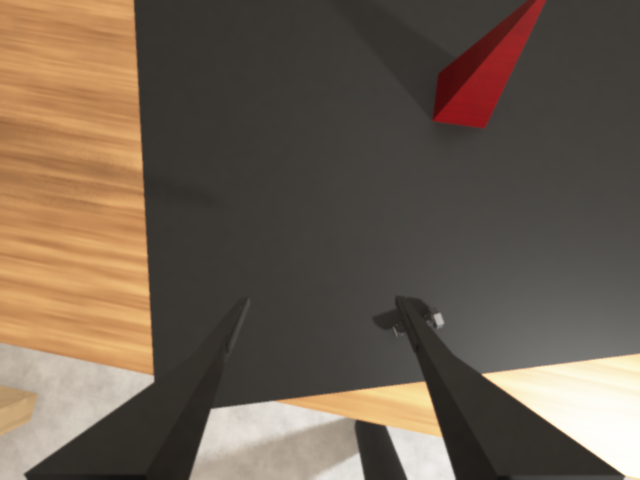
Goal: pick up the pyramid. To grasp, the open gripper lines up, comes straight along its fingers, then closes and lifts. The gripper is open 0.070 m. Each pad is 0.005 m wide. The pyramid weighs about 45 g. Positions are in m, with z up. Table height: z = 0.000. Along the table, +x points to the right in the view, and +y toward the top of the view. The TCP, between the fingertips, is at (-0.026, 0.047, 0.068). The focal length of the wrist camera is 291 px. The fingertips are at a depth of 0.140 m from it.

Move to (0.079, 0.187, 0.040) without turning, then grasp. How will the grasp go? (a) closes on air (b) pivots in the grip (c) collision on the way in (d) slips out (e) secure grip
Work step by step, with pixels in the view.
Open fingertips: (432, 72) and (544, 70)
Their height above the table: 0.040 m
Way in: clear.
The fingers overlap it by 0.012 m from their tips.
Width at the pads: 0.023 m
Once gripped, the pads press on it about 15° from head-on.
Weight: about 45 g
Center of mass: (476, 80)
The pads can hold that.
Answer: e
